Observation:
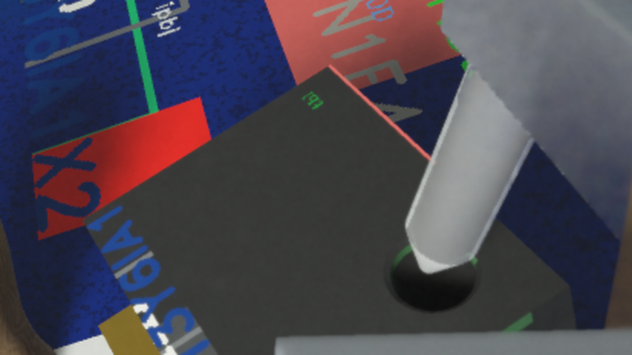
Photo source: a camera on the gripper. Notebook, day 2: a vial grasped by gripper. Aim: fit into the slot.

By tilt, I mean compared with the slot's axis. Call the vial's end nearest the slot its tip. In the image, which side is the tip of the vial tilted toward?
Left

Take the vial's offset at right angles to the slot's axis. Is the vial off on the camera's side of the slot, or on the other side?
the other side

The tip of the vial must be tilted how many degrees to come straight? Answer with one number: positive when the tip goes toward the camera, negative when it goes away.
+7°
